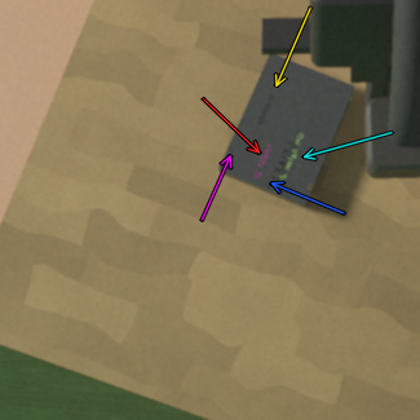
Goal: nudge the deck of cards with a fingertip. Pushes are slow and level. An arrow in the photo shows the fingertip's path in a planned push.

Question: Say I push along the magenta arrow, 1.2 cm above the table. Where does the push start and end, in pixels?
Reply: From [201, 220] to [230, 156]

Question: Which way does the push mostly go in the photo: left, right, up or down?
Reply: up

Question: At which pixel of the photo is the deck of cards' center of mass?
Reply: [287, 130]

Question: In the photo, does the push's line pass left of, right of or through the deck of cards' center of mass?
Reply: Left of it

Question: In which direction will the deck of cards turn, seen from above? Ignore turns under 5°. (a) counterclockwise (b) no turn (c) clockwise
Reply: c
